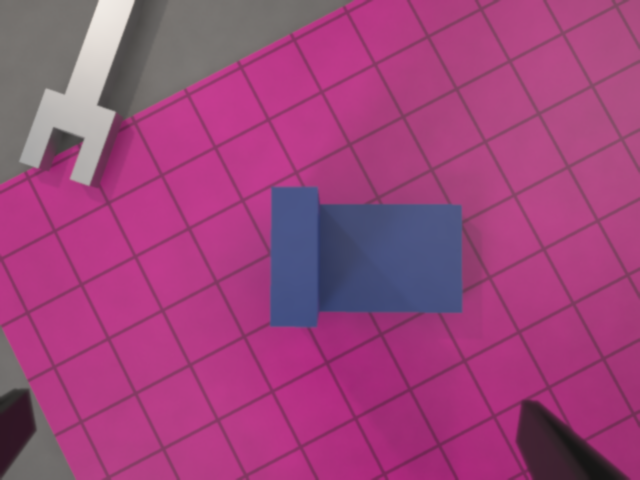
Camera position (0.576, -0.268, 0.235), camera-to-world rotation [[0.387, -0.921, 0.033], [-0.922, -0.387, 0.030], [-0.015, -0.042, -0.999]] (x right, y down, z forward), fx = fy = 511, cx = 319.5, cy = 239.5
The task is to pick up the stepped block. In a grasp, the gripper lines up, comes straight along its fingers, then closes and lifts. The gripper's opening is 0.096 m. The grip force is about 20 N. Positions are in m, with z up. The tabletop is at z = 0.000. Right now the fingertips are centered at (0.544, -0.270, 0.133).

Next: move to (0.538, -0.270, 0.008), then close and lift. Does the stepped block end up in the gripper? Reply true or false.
false

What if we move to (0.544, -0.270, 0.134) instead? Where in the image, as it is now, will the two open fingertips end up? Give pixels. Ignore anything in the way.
(30, 411) and (520, 422)

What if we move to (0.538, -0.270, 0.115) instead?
(66, 413) and (478, 422)

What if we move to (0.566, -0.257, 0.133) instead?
(16, 283) and (496, 292)

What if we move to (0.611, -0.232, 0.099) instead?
(76, 88) and (431, 93)
